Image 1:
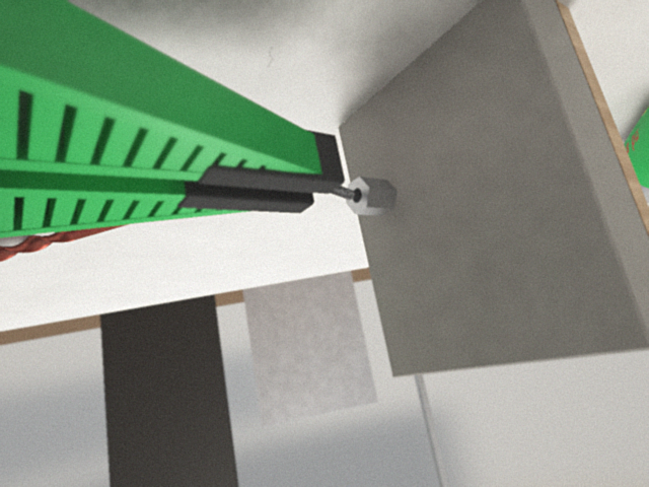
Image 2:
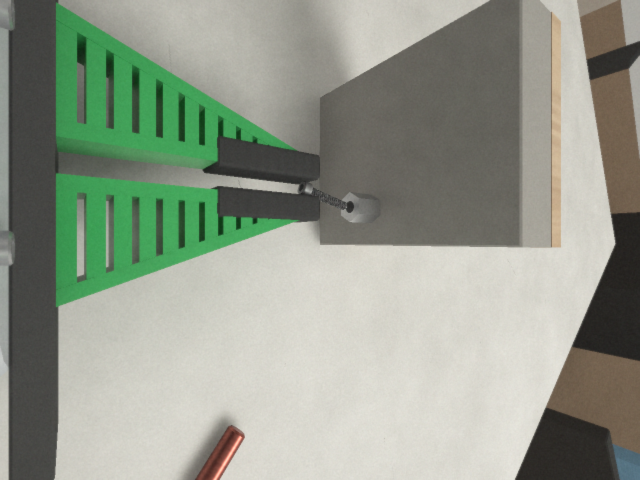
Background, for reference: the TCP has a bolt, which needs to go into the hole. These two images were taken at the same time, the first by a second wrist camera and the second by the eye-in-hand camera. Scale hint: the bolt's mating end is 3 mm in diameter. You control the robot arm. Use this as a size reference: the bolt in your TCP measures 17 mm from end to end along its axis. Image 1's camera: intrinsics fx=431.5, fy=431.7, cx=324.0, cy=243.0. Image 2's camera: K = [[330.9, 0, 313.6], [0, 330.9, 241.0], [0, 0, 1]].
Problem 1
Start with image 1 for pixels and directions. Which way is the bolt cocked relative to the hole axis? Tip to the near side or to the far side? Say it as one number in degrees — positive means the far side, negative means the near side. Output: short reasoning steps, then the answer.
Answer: If it were straight, the bolt would be seen about 50° from end-on
It's seen about 38° from end-on
Its tail end leans 50 - 38 = 12° to the near side, so its tip points to the far side
Final answer: 12
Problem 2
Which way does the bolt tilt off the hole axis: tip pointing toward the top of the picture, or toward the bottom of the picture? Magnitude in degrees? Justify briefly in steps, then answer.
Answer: Tip at (350, 194)
10 mm back along its center line: (326, 186)
If it were straight, that would be at (319, 192)
The difference has a component of 6.8 px toward the top of the picture
At about 4.05 px/mm, that's 6.8 / 4.05 = 1.7 mm
Its tail end leans asin(1.7 / 10) = 10° that way, so its tip points toward the bottom of the picture
Final answer: down, 10°
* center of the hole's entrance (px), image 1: (356, 195)
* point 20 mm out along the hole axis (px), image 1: (293, 190)
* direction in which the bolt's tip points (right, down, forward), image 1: [0.63, 0.13, 0.77]
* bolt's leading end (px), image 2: (344, 206)
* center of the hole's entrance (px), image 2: (349, 207)
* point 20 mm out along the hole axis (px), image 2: (300, 202)
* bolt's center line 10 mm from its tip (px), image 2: (320, 195)
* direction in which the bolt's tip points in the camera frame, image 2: [0.80, 0.27, 0.53]
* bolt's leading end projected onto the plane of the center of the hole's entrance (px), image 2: (349, 206)
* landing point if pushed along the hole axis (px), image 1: (357, 195)
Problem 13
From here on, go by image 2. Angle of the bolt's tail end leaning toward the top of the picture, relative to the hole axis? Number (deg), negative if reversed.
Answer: 15
